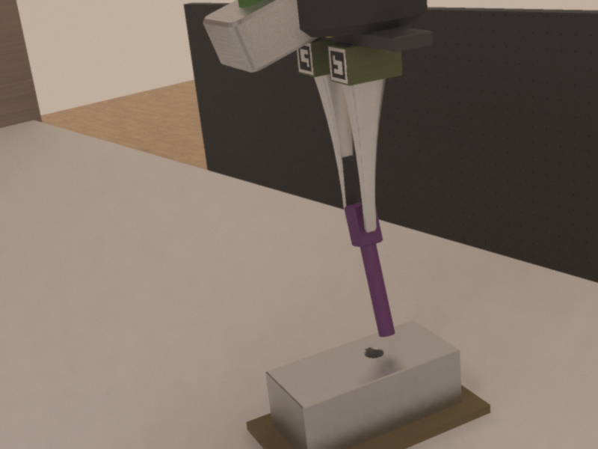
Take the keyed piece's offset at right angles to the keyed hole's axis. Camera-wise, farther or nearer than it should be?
Farther

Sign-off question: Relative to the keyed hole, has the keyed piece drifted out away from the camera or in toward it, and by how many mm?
Out away from the camera, 2 mm

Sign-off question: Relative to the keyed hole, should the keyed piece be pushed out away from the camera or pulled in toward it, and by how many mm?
In toward the camera, 2 mm

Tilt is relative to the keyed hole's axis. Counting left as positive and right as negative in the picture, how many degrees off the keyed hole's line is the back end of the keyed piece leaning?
8°

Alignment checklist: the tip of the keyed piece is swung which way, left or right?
right

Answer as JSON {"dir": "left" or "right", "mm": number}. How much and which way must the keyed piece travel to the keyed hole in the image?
{"dir": "left", "mm": 7}

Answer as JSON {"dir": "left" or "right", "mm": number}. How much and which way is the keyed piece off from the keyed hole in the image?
{"dir": "right", "mm": 7}

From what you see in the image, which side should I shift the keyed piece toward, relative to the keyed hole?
The left

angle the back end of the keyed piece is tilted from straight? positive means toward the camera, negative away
-15°

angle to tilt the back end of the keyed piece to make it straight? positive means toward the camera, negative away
+15°
